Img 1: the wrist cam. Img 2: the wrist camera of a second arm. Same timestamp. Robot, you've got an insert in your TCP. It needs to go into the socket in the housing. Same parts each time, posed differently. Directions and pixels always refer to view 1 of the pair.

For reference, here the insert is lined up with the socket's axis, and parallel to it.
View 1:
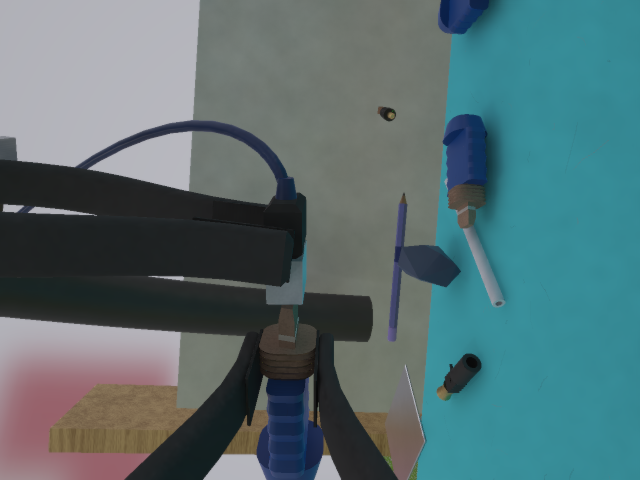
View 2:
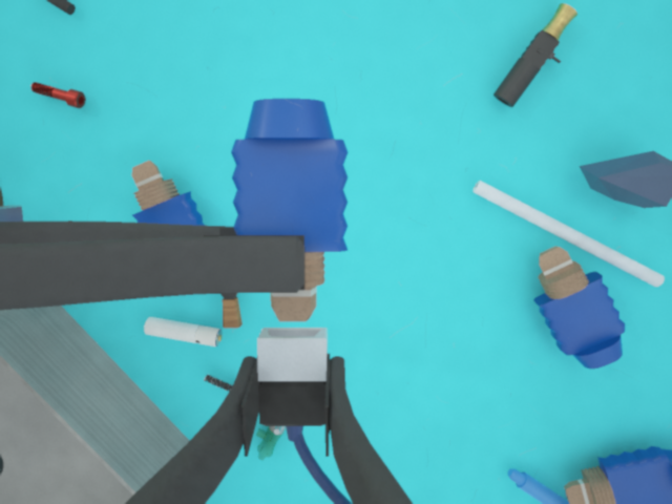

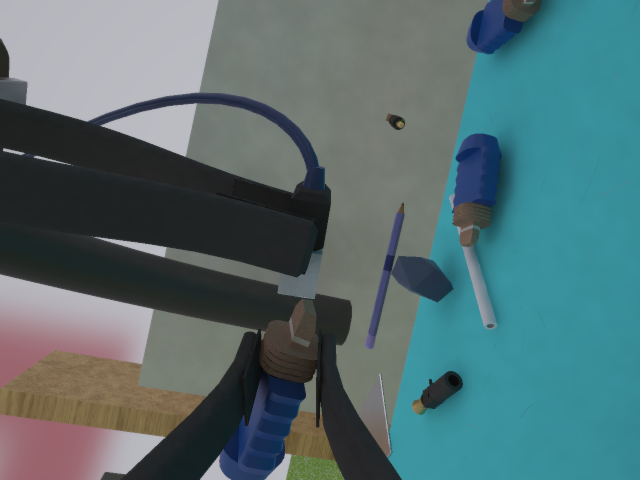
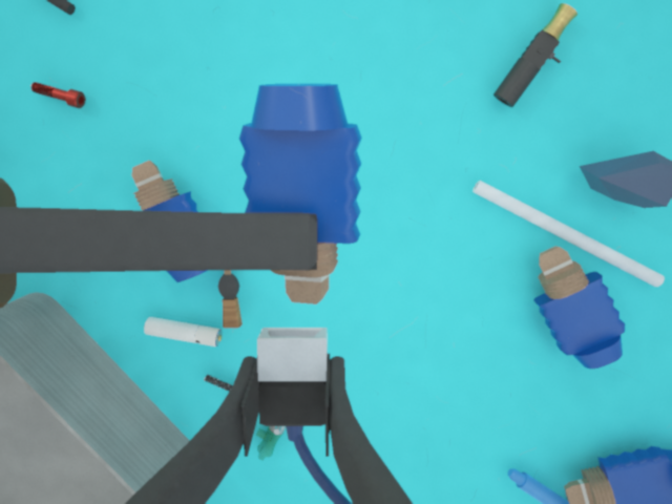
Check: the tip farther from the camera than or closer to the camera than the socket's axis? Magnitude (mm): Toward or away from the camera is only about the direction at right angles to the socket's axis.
Farther, 4 mm

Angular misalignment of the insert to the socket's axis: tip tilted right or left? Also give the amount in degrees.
Right, 12 degrees
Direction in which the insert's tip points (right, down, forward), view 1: [0.37, -0.89, -0.28]

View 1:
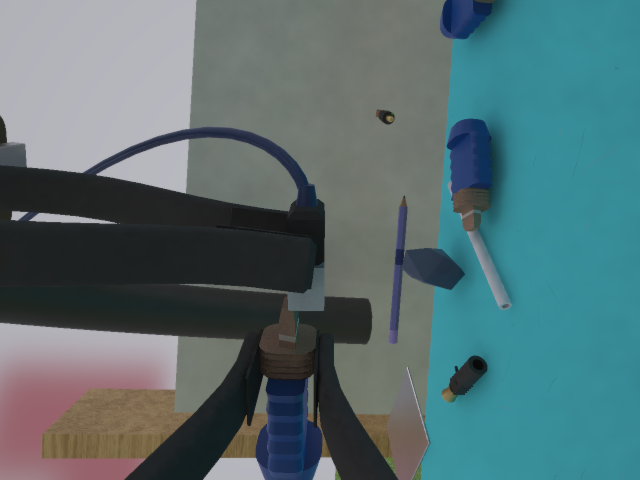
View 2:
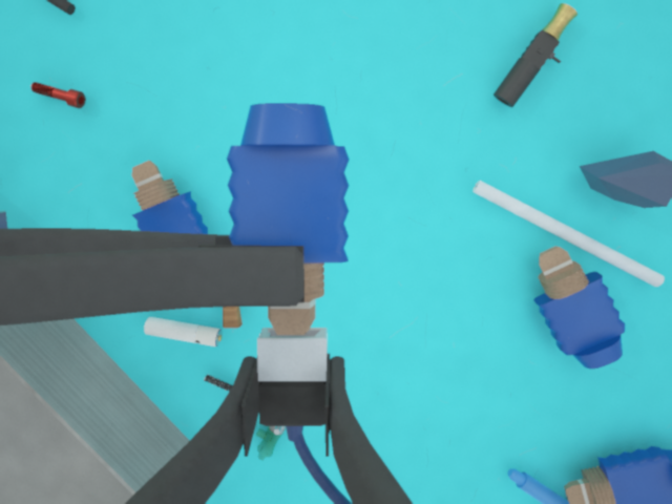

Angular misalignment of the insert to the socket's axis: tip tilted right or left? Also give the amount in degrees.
Right, 1 degree

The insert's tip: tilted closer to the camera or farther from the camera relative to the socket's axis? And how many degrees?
0 degrees
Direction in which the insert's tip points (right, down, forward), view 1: [0.02, -0.96, -0.30]

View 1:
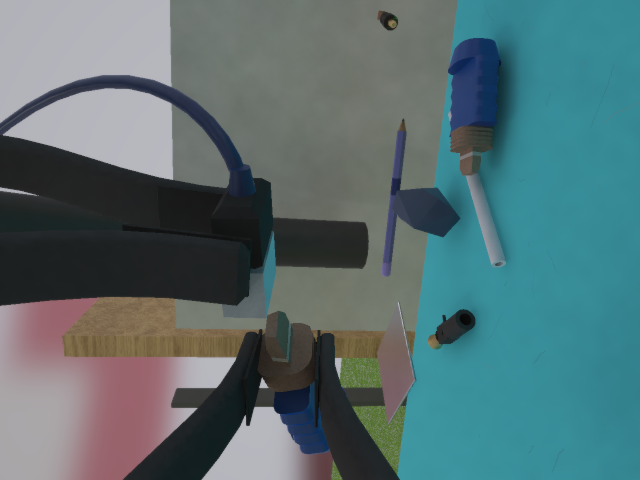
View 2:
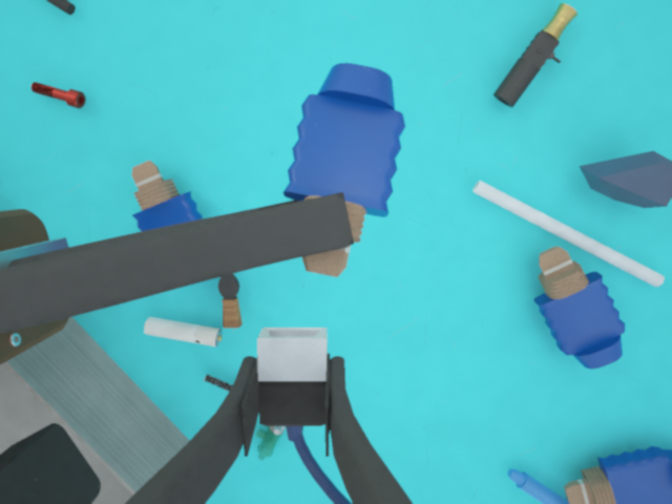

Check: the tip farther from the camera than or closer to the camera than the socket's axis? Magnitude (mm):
Farther, 8 mm

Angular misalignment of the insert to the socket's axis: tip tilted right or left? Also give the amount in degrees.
Left, 16 degrees

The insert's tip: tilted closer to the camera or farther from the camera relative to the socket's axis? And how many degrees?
Closer, 9 degrees
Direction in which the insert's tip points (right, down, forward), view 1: [-0.26, -0.73, -0.63]

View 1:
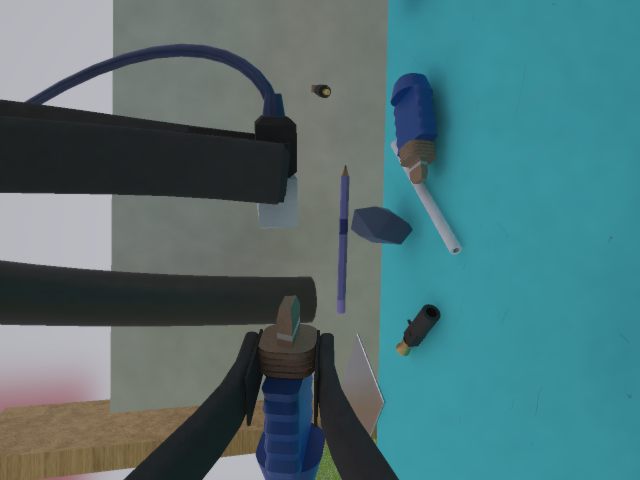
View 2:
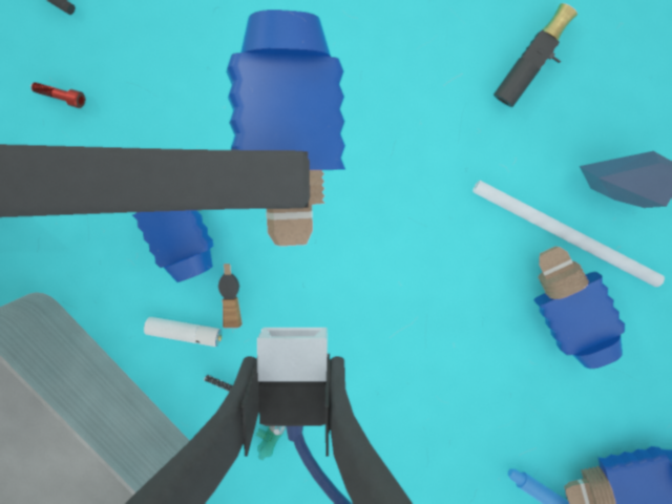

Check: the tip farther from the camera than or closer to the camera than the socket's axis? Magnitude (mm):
0 mm

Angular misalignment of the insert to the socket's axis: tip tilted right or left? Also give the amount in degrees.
0 degrees

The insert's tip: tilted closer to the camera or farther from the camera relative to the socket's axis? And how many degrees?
Farther, 1 degree
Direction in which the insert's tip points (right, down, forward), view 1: [0.00, -0.96, -0.27]
